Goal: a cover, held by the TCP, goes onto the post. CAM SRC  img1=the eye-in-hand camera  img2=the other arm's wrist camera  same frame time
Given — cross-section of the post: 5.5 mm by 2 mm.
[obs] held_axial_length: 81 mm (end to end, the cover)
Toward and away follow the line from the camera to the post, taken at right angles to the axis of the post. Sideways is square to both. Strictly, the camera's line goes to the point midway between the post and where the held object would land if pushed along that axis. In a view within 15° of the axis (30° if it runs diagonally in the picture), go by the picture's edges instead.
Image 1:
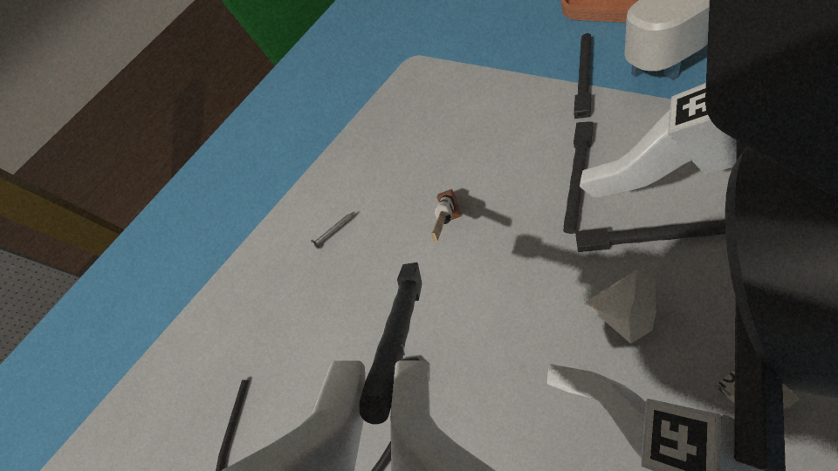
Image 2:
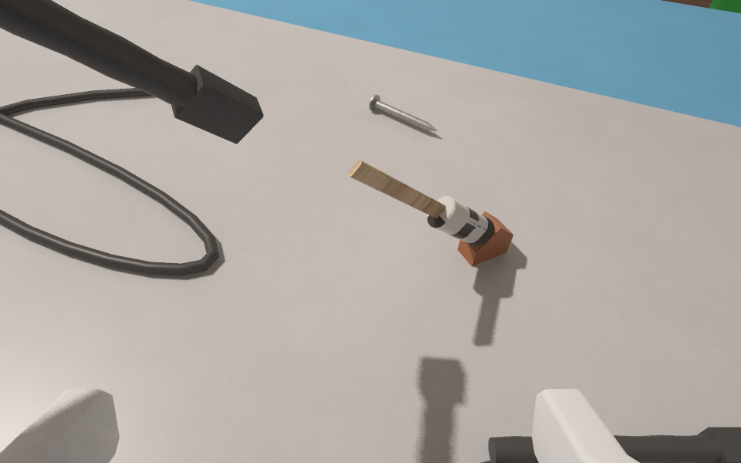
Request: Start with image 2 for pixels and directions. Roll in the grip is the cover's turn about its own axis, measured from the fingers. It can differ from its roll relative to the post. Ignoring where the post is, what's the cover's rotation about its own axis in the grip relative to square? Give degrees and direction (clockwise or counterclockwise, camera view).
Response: 11° counterclockwise
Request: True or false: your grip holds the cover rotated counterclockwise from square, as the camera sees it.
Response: True
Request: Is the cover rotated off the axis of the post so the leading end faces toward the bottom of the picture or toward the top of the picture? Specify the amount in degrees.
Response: 0°
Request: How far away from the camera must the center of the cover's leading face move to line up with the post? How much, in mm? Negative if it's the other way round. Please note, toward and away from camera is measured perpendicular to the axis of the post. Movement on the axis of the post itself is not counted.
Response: -9.0
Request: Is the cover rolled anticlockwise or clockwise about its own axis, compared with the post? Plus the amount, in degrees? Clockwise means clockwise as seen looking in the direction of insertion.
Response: Clockwise, 11°
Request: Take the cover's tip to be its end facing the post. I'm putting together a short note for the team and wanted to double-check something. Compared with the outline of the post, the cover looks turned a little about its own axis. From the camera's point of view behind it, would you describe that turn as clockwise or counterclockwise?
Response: Clockwise
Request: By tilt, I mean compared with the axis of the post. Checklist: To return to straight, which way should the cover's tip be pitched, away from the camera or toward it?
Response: The tip should be pitched 5° toward the camera.
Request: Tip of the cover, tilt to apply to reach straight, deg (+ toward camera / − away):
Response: 5°
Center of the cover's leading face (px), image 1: (412, 274)
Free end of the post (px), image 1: (434, 237)
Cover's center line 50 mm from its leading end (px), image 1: (395, 334)
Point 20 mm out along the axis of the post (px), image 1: (429, 252)
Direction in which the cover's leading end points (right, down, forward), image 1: [0.09, -0.25, 0.96]
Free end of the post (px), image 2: (354, 168)
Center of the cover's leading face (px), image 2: (247, 121)
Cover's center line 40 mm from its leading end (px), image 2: (59, 29)
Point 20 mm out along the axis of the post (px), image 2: (299, 140)
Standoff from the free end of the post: 29.2 mm
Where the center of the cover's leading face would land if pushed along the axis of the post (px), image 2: (332, 163)
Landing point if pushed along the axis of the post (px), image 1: (422, 250)
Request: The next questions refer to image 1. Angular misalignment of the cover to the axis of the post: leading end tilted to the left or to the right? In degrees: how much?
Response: Left, 3°
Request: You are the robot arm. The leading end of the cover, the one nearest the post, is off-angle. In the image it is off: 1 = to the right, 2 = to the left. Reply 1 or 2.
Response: 2
